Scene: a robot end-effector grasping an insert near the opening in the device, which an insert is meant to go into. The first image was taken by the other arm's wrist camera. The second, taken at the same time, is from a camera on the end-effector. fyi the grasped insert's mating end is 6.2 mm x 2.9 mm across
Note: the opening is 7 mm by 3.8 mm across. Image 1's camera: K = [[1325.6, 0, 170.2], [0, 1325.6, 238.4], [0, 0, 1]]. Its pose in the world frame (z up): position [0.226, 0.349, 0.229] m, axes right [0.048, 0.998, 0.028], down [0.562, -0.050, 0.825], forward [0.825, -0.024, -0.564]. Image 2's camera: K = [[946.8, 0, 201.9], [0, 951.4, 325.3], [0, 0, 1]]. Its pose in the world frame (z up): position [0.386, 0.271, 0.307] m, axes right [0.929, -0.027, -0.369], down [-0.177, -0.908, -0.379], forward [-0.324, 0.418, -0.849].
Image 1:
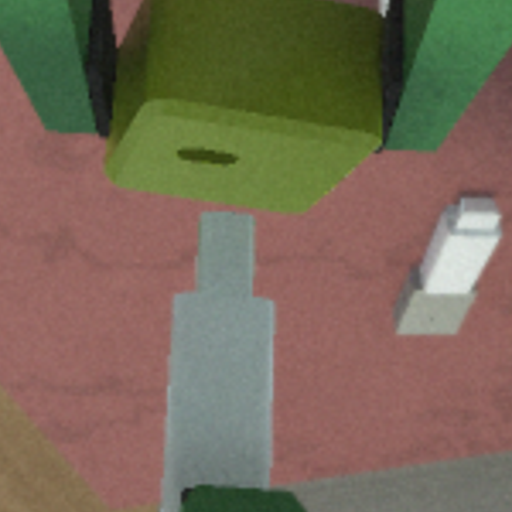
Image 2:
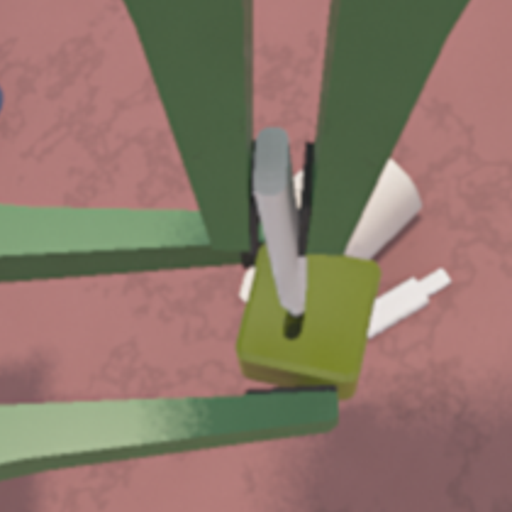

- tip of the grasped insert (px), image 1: x=227, y=216
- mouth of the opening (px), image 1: x=207, y=157
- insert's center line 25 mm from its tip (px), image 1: x=218, y=442
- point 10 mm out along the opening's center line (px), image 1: x=202, y=243
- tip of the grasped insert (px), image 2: x=296, y=300
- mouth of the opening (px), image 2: x=293, y=323
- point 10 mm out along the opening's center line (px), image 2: x=293, y=306
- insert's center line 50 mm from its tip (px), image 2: x=274, y=178
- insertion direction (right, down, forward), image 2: [0.10, 0.31, 0.95]
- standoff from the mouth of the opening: 6.6 mm
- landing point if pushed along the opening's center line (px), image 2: x=296, y=311
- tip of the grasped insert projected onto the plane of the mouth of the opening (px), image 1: x=230, y=160
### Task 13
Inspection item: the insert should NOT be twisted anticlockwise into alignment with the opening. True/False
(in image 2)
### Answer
True
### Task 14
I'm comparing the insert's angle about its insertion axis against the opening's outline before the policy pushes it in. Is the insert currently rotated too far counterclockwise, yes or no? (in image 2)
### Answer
Yes.
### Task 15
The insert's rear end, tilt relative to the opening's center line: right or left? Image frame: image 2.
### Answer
left
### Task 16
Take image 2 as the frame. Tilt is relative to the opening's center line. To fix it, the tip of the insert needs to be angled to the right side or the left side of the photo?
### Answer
It needs to be angled to the left side.
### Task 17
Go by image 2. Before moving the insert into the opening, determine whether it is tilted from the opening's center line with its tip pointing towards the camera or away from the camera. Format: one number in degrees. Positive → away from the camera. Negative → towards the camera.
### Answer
-0.9
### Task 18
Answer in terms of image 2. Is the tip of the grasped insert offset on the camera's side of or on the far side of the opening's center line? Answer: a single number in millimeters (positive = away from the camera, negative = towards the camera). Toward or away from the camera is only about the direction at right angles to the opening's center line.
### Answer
2.6
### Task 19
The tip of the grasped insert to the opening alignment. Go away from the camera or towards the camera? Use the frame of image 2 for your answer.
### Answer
towards
